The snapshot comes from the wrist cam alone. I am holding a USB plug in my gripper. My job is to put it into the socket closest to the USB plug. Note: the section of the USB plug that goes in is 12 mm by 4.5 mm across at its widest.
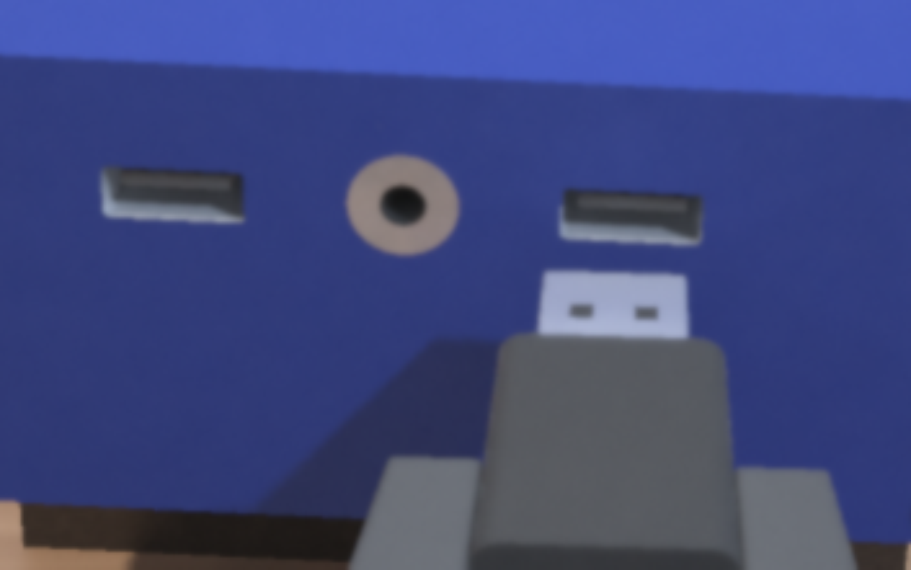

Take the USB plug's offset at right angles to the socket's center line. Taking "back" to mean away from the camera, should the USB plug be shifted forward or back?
forward
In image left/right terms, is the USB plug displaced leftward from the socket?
Yes
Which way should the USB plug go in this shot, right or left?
It should go right.
